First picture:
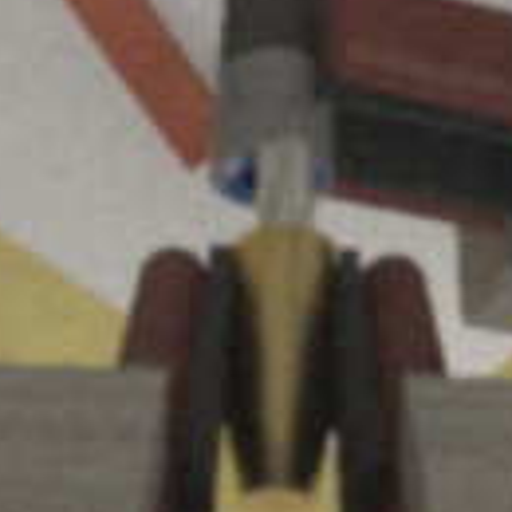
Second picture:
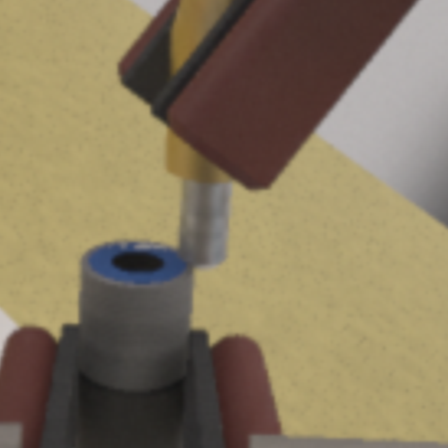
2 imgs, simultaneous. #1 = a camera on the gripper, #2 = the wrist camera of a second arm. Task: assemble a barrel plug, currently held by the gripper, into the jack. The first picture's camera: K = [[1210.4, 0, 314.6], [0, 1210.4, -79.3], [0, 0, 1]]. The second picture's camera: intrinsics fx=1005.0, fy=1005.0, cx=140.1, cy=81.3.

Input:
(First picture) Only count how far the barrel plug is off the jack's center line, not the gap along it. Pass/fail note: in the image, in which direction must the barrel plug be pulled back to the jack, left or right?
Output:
Left
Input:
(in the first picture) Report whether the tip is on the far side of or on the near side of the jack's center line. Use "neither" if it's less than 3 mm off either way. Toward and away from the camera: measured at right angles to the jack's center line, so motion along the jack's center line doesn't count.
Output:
Near side
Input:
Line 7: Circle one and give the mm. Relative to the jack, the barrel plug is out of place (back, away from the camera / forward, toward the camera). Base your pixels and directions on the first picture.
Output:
Forward, toward the camera, 7.0 mm
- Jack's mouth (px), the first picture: (271, 179)
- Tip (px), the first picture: (287, 145)
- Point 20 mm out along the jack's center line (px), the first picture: (263, 373)
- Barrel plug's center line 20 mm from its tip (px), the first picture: (281, 344)
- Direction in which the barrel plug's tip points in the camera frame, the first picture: [0.01, -0.74, 0.67]
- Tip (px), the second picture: (201, 262)
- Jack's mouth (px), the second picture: (137, 262)
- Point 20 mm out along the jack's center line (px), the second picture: (146, 87)
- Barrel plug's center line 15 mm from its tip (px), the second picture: (210, 132)
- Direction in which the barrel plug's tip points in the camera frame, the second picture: [-0.05, 0.97, 0.24]
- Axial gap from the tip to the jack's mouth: 0.2 mm
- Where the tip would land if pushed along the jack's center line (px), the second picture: (201, 263)
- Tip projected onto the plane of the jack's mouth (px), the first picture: (287, 144)
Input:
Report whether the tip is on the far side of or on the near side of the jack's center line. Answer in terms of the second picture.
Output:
Far side
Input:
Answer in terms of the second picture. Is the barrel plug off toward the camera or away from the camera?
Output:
away from the camera
